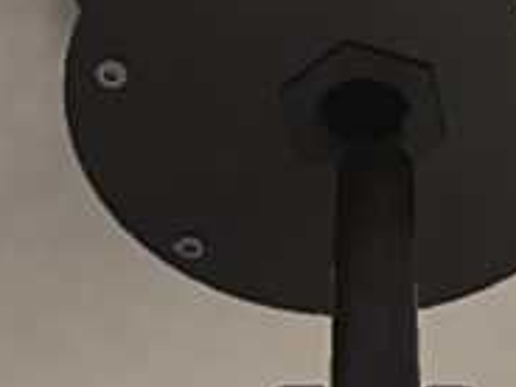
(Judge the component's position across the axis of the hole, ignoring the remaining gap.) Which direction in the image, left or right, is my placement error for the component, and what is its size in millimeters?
Right, 2.0 mm

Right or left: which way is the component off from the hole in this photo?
It's off to the right.

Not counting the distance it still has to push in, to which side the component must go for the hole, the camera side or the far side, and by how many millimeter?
To the camera side, 2.9 mm.

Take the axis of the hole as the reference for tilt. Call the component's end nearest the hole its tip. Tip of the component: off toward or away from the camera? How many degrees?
Toward, 5.1°

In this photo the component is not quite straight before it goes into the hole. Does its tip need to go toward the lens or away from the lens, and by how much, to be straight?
Away from the lens, 5.1°
